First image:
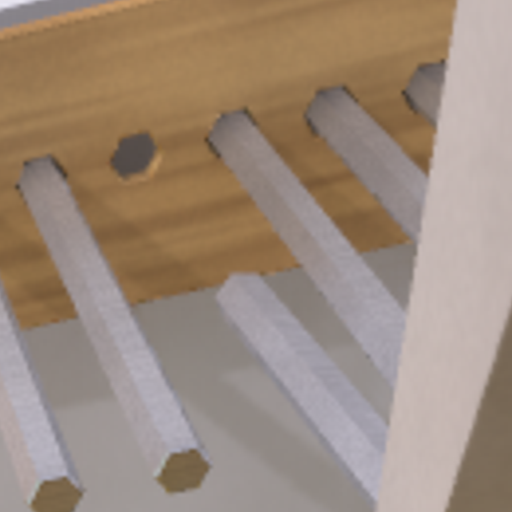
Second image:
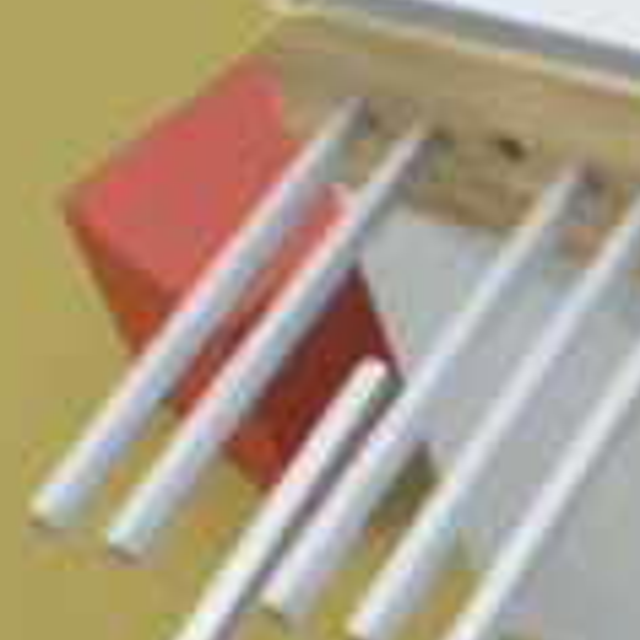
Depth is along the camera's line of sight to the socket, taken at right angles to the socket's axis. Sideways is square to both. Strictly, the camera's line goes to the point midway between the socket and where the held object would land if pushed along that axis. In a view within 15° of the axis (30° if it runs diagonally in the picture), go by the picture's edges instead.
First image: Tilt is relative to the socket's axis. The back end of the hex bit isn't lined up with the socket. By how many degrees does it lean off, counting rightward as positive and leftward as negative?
+2°
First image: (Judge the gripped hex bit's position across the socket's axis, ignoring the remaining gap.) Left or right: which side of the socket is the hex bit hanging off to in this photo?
right
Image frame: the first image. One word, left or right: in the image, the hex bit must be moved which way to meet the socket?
left
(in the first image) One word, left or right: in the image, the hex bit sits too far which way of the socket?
right
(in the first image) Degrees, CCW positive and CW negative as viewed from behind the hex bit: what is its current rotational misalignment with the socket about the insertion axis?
-12°
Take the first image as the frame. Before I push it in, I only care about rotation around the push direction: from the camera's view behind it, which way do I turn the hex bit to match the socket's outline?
Counterclockwise
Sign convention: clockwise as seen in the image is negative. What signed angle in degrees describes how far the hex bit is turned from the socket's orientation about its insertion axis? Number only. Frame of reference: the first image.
-12
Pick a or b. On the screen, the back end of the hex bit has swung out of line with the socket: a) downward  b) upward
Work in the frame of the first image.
b
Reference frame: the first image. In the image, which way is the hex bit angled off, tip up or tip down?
Tip down
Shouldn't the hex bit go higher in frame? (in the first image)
Yes
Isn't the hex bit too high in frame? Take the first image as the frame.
No
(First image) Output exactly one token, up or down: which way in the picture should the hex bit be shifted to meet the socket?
up
